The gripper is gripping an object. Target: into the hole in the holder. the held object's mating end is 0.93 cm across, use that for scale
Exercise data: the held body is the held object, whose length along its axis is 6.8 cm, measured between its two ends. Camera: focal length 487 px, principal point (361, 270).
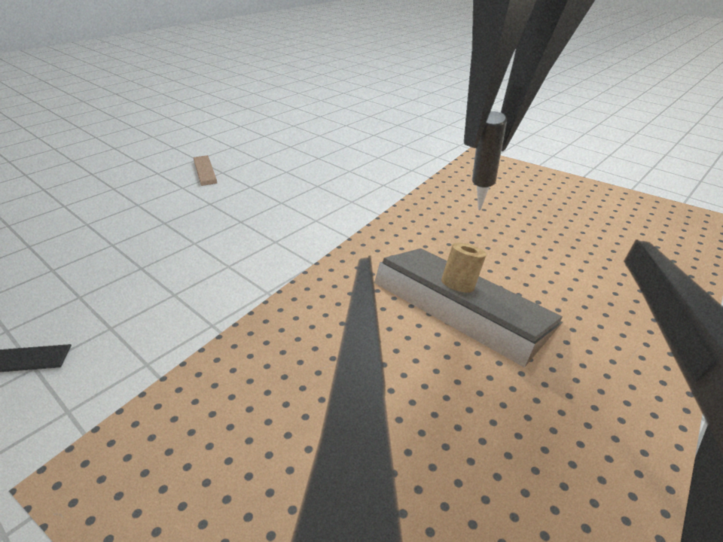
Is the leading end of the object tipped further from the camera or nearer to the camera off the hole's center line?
Further
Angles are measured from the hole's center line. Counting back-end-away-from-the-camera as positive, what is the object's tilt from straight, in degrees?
-29.2 degrees
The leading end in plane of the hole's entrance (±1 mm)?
No
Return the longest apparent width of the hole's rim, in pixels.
17
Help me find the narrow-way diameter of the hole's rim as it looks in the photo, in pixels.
5
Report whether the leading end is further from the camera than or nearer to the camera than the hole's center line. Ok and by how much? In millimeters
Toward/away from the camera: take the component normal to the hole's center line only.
Hard to tell from this view: probably between 10.0 mm nearer and 0.0 mm. A closer look or another angle would help.
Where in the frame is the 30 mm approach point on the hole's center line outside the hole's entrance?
(482, 208)
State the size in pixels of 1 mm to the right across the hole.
1.5
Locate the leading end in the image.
(479, 209)
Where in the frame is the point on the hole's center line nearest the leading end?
(482, 209)
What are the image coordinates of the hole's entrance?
(469, 249)
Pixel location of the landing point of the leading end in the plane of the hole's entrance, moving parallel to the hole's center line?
(466, 249)
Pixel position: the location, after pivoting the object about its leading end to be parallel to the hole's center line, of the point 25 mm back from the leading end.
(491, 172)
